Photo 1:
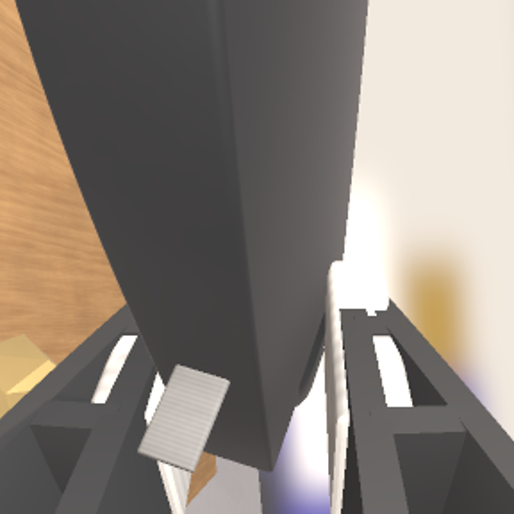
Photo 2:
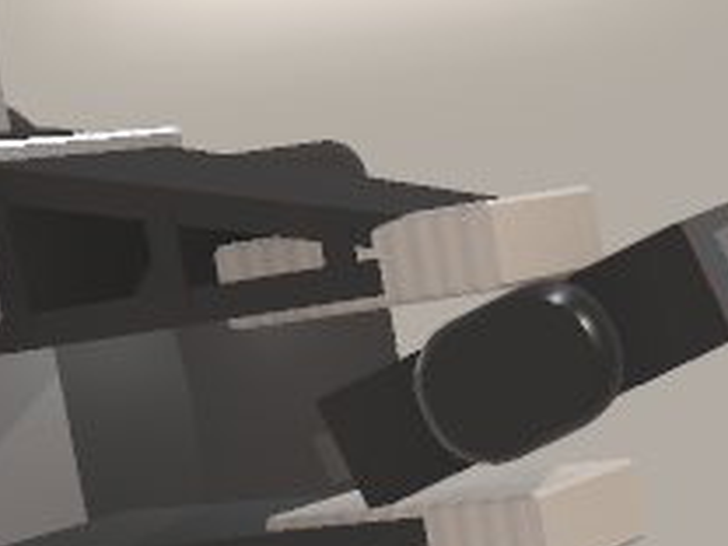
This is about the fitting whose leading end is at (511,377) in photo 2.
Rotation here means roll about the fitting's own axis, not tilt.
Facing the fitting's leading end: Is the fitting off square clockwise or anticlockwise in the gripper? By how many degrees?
Anticlockwise, 17°
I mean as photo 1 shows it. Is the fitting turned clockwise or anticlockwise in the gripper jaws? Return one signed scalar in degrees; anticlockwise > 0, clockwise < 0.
-17
